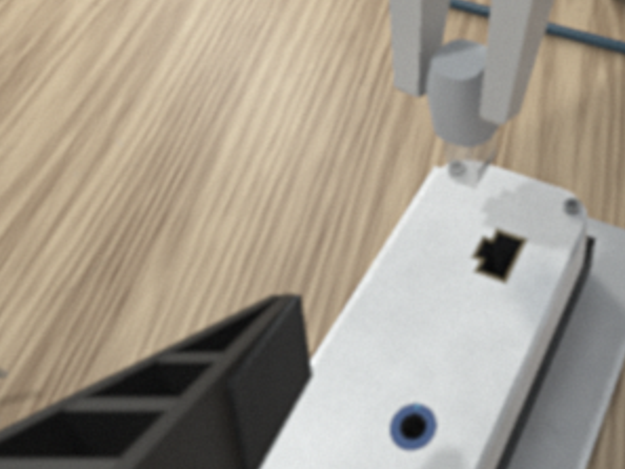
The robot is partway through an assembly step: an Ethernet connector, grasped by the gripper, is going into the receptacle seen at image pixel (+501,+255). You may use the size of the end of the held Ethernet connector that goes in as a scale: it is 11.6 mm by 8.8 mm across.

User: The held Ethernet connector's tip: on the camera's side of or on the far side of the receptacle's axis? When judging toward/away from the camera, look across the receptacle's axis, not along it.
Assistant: Far side
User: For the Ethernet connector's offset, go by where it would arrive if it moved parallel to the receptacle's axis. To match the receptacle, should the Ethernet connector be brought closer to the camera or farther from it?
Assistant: Closer
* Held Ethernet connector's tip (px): (474, 167)
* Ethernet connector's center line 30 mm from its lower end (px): (462, 68)
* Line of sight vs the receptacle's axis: 31°
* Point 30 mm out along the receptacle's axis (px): (495, 178)
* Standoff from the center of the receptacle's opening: 15 mm
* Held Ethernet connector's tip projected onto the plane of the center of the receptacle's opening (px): (478, 205)
